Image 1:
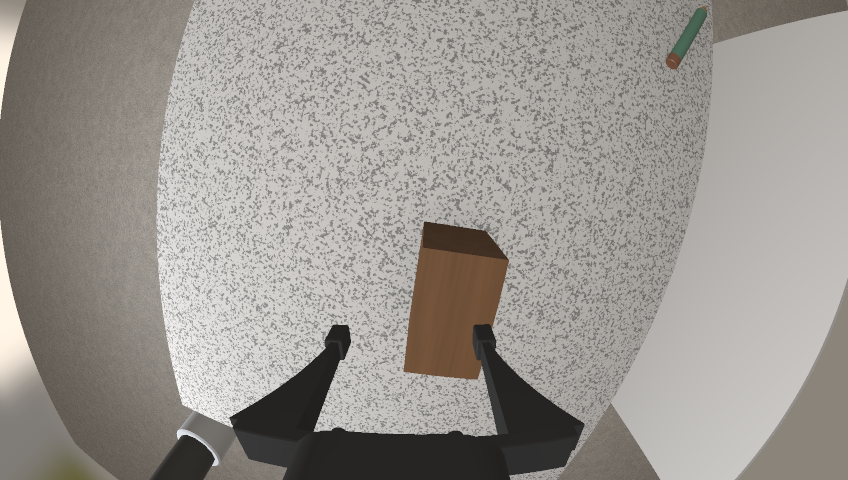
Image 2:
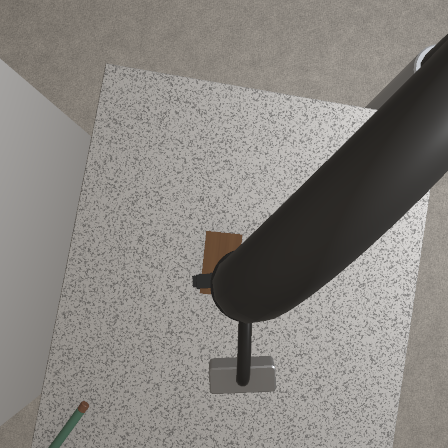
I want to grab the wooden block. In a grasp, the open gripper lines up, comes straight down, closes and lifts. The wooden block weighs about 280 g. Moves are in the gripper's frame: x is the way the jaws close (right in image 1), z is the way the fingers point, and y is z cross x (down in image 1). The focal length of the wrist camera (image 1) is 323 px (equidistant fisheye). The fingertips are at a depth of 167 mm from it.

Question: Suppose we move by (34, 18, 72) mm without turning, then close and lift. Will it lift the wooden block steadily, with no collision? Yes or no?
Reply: No

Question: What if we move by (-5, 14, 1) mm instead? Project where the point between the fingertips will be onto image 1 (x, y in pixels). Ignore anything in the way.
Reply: (403, 355)

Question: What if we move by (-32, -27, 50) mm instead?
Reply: (364, 260)

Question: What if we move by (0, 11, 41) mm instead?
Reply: (414, 317)

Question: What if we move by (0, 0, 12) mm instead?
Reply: (411, 325)
